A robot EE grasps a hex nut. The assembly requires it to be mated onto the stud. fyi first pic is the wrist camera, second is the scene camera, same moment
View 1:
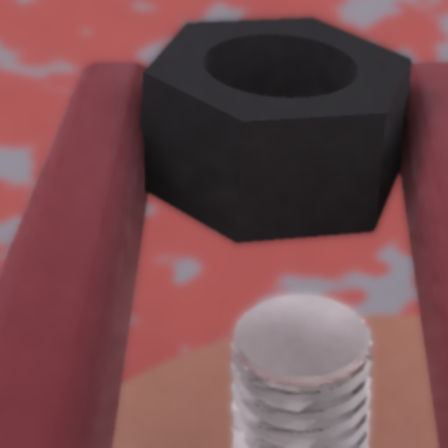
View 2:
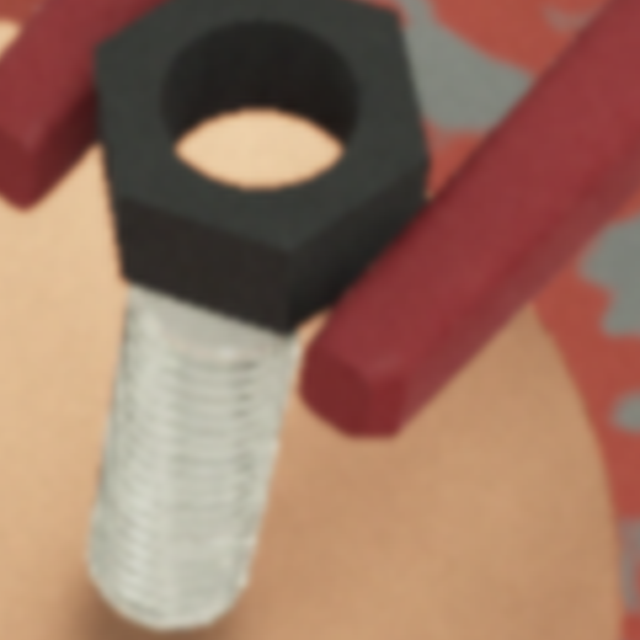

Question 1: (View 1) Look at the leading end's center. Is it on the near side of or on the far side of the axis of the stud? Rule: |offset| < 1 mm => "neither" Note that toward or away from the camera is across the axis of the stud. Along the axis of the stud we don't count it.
far side
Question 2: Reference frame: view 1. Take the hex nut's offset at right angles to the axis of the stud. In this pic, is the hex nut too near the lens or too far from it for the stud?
Too far
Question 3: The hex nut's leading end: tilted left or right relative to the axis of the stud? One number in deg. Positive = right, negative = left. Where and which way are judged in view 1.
-4
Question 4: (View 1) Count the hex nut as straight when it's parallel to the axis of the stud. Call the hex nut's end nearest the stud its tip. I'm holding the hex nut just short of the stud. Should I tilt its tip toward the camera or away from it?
Away from the camera.
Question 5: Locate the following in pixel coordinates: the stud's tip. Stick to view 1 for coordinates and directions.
[301, 333]
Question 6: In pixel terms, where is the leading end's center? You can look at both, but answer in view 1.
[272, 181]
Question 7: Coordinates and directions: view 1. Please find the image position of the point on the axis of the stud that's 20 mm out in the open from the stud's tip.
[303, 78]
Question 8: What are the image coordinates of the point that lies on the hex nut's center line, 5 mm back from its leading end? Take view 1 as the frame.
[277, 113]
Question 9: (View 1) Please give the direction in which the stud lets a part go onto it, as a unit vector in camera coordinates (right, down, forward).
[0.00, 0.94, 0.35]
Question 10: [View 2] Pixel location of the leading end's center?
[258, 194]
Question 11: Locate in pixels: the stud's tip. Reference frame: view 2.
[220, 280]
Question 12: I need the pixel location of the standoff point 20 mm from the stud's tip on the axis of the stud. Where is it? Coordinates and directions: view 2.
[262, 57]
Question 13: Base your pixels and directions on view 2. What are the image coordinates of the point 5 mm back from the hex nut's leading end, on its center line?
[259, 140]
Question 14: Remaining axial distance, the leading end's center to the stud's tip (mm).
11 mm
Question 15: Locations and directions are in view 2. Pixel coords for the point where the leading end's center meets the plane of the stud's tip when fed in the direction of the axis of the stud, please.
[234, 316]
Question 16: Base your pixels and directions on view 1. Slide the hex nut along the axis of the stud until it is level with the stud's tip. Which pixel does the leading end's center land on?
[272, 320]
